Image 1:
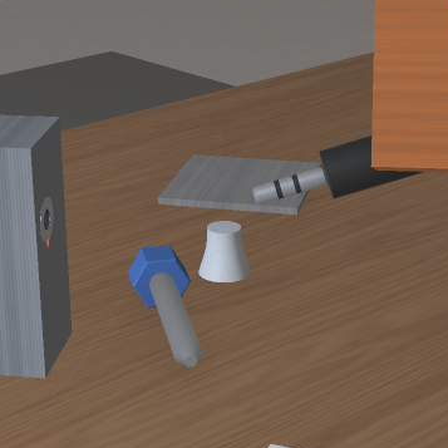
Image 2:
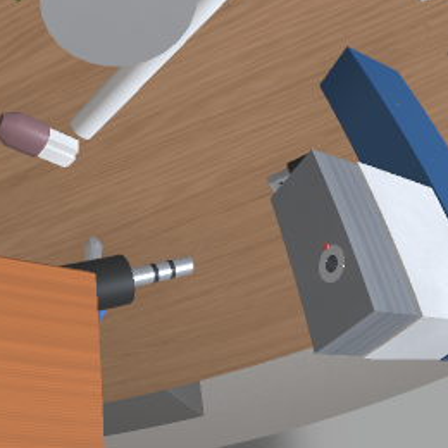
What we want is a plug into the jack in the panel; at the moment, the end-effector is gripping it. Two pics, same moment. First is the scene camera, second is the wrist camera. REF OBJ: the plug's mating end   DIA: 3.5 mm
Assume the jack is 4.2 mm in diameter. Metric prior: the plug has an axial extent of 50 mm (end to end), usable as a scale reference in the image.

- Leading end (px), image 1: (254, 196)
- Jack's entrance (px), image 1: (46, 219)
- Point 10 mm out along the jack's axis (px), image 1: (96, 221)
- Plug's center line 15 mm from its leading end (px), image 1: (331, 173)
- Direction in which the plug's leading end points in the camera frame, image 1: [-0.95, 0.29, 0.09]
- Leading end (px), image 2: (190, 264)
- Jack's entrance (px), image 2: (331, 263)
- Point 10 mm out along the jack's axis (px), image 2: (301, 258)
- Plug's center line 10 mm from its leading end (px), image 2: (144, 275)
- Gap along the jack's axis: 40.7 mm
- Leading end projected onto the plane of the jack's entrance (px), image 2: (338, 288)
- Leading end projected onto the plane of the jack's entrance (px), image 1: (45, 187)
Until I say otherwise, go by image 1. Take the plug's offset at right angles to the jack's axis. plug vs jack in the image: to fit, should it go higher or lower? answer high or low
low
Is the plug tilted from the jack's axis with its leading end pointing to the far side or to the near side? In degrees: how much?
5 degrees to the near side
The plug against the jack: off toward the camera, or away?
toward the camera
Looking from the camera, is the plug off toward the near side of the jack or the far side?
Near side
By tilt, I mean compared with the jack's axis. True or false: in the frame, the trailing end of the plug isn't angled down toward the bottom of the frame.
True
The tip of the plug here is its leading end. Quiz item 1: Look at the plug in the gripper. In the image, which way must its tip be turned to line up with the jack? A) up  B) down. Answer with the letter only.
A
